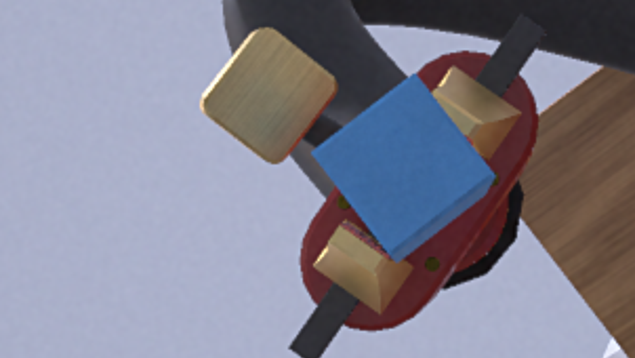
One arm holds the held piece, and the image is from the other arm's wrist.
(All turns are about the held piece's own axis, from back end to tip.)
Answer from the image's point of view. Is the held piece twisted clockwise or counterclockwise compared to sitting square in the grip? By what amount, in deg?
17° clockwise
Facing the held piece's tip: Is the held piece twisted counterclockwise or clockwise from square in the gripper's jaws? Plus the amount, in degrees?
17° clockwise
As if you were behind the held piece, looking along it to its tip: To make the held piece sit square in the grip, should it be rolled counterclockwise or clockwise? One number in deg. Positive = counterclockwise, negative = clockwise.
-17
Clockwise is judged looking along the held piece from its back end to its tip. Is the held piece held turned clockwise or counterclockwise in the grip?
counterclockwise
